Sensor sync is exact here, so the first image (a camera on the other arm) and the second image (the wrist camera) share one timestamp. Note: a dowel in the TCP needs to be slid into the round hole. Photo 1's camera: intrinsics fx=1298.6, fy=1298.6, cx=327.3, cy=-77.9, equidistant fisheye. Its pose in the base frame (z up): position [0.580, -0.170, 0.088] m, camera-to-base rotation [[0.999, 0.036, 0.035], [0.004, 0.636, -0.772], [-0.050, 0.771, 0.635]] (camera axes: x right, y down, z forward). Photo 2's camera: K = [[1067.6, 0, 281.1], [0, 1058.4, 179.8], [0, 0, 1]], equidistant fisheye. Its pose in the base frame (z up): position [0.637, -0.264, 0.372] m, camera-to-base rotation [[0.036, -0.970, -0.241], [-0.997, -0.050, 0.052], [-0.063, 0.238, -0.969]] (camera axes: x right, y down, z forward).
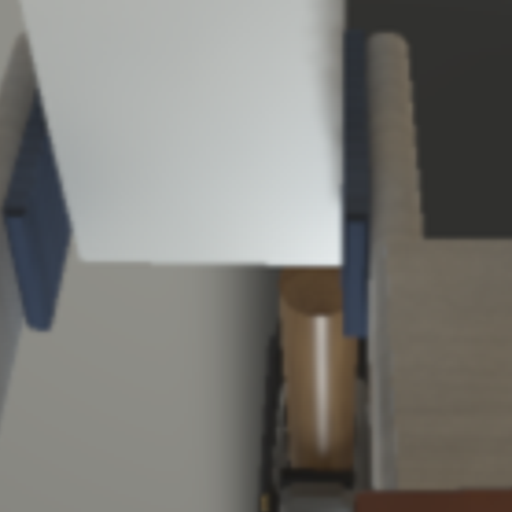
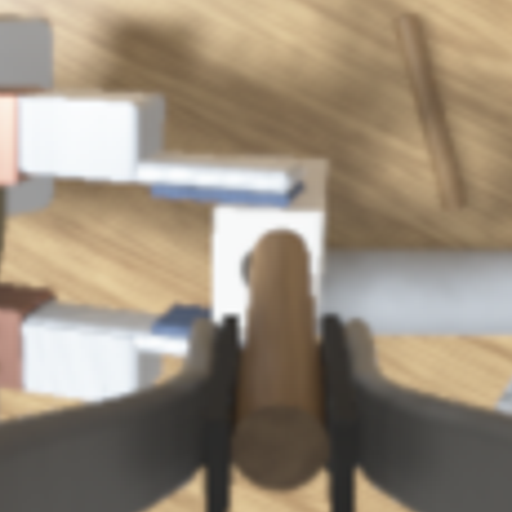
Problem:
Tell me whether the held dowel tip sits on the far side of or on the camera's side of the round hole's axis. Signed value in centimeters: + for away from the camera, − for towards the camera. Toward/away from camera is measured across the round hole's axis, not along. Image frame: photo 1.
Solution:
0.28
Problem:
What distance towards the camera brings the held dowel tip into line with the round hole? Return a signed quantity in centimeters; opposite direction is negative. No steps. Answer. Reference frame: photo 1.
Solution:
0.28
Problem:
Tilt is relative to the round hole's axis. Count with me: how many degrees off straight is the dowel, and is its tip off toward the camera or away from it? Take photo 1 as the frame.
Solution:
3 degrees, toward the camera.
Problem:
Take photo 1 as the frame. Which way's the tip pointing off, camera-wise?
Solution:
Toward the camera.
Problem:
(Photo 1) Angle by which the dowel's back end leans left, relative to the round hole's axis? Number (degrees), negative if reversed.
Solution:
0
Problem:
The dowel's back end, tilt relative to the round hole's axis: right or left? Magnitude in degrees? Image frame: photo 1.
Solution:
0°
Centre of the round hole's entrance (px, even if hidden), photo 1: (230, 189)
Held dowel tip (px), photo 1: (318, 282)
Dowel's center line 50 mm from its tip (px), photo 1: (321, 454)
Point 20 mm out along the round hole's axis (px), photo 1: (240, 298)
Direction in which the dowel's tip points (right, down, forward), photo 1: [0.00, -0.73, -0.68]
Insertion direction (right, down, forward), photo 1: [0.00, -0.77, -0.64]
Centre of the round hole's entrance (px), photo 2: (267, 270)
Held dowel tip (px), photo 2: (281, 255)
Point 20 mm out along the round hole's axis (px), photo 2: (259, 304)
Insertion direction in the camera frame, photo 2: [0.05, -0.19, 0.98]
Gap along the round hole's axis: 2.17 cm
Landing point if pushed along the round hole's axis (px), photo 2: (288, 224)
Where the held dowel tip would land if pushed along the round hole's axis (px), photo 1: (317, 164)
